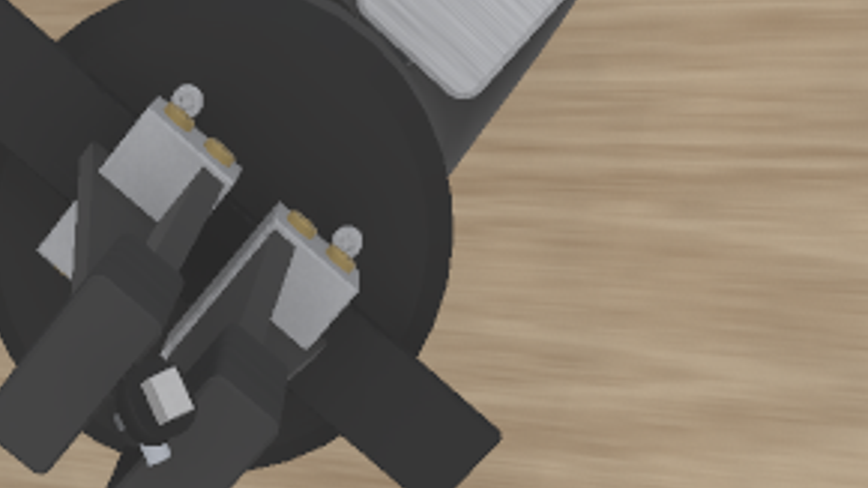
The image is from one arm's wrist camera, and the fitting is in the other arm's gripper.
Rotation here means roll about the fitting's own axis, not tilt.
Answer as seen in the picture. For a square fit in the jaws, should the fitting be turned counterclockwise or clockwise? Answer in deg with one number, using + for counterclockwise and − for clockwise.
26
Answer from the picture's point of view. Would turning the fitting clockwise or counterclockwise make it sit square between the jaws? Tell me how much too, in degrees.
counterclockwise, 26°
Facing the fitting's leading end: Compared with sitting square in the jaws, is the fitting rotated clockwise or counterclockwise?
clockwise
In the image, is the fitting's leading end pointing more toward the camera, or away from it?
toward
